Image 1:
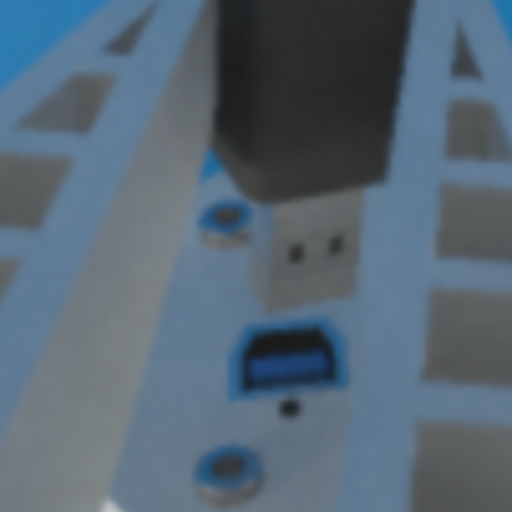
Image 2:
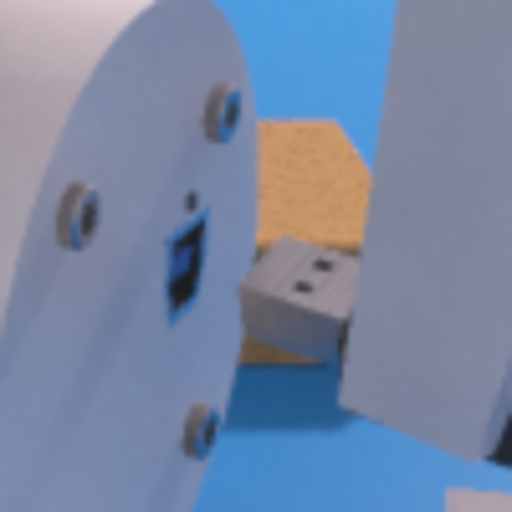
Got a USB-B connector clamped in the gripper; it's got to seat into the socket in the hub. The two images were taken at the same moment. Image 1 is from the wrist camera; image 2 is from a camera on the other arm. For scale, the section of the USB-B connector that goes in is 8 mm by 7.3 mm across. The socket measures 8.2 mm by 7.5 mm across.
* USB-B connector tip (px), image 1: (294, 282)
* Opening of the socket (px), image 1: (287, 357)
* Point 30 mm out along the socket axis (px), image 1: (254, 67)
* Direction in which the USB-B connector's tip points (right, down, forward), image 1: [-0.11, 0.92, 0.38]
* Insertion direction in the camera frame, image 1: [0.04, 0.89, 0.45]
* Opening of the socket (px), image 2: (185, 268)
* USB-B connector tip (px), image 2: (261, 289)
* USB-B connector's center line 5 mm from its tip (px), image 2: (308, 305)
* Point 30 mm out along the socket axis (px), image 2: (493, 329)
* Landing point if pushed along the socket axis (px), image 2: (180, 273)
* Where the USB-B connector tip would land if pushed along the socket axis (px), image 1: (303, 355)
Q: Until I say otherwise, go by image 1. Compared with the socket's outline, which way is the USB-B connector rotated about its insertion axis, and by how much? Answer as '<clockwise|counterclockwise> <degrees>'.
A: counterclockwise 20
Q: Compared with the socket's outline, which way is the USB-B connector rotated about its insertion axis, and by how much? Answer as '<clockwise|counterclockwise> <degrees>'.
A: counterclockwise 20
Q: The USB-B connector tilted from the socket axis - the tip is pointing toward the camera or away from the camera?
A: Toward
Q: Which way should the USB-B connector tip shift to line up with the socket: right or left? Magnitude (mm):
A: Left, 1.3 mm
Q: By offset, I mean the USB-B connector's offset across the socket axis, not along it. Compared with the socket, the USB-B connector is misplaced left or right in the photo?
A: Right
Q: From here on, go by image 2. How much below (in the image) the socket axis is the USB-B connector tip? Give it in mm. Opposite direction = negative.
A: +0.5
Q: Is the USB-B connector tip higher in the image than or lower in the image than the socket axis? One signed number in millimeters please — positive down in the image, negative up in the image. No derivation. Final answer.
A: +0.5
